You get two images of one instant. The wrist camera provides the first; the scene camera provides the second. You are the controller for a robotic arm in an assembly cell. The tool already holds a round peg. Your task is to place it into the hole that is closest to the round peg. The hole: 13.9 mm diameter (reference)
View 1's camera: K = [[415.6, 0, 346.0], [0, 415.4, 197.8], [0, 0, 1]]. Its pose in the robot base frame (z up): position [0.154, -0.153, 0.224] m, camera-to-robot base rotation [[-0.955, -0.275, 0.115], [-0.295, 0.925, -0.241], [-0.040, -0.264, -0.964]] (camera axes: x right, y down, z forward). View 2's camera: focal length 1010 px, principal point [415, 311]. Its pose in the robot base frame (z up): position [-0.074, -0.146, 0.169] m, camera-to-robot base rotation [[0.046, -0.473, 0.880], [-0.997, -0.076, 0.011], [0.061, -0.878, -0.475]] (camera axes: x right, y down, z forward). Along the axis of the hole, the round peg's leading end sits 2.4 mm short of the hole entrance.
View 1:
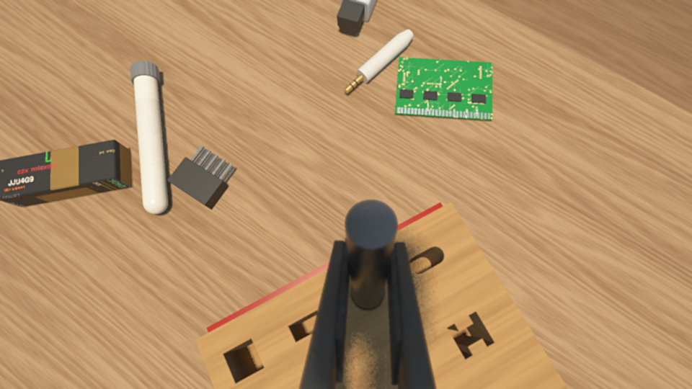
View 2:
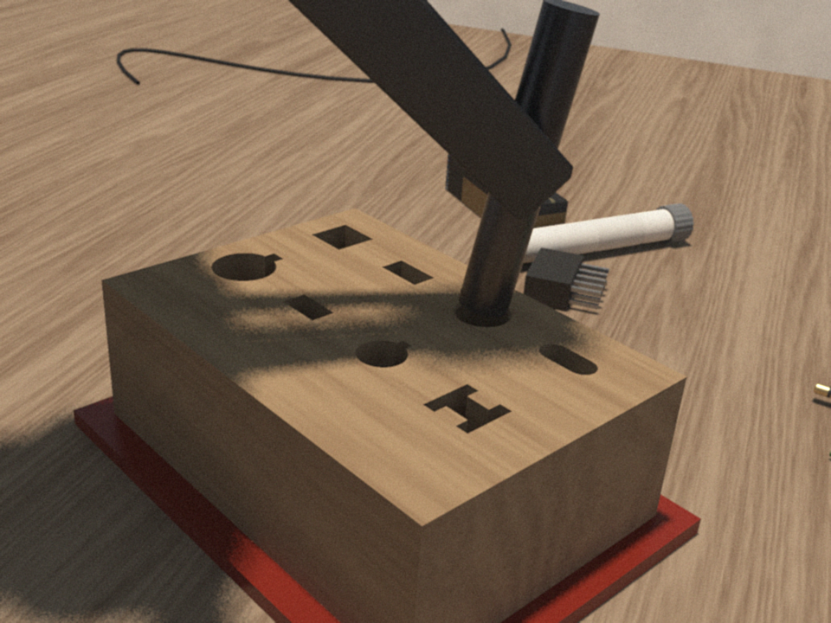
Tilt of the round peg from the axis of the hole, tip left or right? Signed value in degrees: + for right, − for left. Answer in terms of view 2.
-10
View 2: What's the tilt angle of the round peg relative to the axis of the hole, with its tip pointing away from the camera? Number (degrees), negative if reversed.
-3
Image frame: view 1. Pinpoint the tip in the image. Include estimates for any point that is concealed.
[367, 292]
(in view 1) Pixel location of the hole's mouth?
[367, 292]
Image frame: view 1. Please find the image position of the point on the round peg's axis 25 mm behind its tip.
[368, 276]
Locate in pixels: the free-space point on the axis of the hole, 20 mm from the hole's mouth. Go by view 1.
[367, 290]
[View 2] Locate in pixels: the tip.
[483, 304]
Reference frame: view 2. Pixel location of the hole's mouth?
[482, 312]
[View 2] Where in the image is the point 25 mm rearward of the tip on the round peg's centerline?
[509, 215]
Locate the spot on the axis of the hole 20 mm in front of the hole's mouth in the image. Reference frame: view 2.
[489, 241]
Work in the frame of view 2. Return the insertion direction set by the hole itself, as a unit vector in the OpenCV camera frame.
[-0.06, 0.88, 0.48]
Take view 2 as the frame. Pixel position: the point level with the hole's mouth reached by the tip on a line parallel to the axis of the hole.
[482, 312]
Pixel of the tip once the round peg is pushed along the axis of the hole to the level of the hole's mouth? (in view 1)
[367, 292]
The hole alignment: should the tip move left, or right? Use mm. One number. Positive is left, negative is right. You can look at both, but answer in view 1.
0.0
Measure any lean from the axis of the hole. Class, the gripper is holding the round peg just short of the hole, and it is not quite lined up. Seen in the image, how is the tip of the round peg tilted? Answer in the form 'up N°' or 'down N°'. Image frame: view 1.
down 10°
